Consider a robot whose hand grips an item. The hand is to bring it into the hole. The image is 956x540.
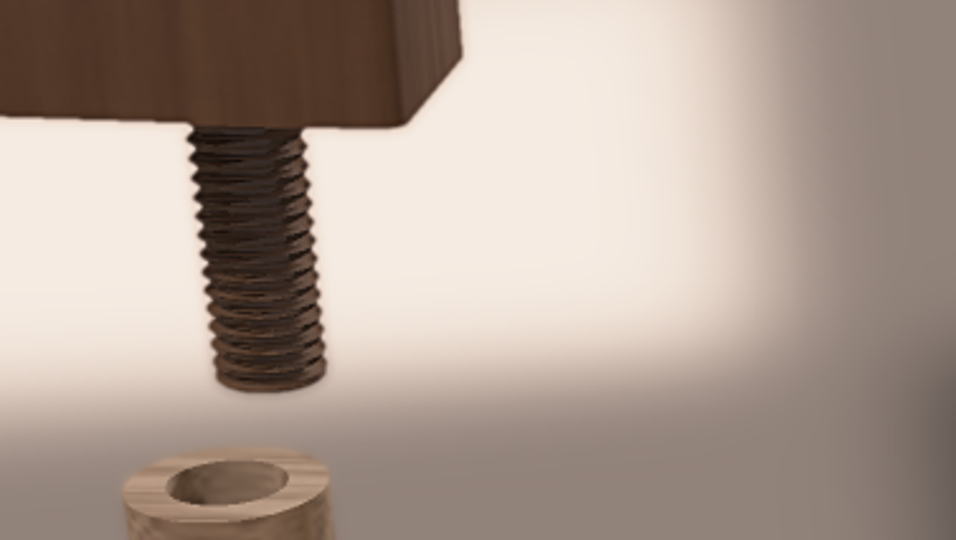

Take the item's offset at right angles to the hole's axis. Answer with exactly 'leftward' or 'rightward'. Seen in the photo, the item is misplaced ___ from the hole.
rightward

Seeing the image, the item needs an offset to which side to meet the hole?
The left
